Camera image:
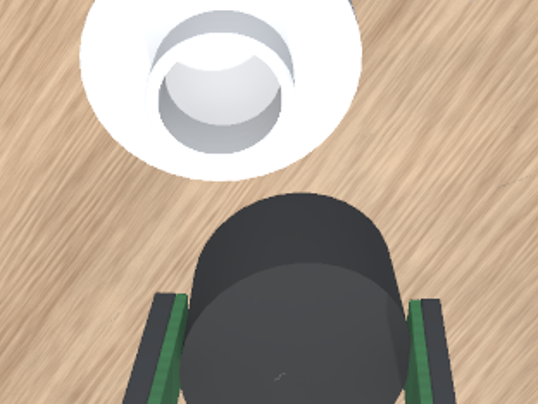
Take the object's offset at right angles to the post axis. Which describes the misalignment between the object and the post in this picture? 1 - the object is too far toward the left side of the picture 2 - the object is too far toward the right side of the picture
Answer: 2
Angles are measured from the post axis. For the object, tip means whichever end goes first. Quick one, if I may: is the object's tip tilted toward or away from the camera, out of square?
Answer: Away
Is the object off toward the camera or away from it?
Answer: away
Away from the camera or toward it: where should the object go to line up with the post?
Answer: Toward it
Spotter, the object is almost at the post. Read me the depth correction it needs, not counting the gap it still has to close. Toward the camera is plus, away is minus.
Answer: +21.3 mm
